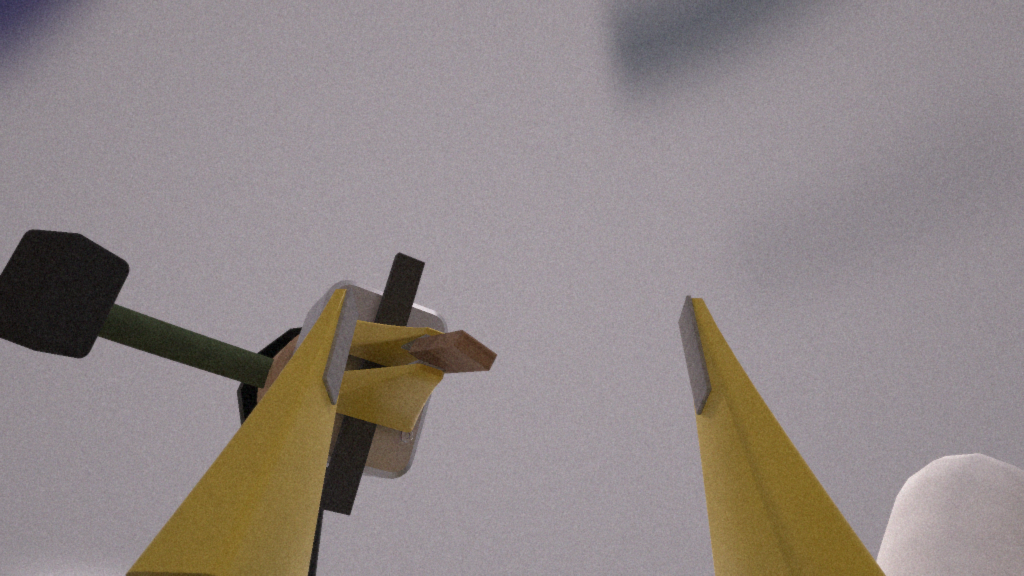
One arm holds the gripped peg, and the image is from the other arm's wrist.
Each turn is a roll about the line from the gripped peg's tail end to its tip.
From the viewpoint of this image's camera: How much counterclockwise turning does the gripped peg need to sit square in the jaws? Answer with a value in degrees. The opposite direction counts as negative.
14

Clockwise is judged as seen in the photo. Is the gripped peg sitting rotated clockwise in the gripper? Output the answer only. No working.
Yes

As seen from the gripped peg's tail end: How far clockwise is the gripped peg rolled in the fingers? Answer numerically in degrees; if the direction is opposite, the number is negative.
-14

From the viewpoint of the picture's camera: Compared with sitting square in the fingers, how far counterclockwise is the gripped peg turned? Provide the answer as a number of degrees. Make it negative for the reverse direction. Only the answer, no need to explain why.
-14
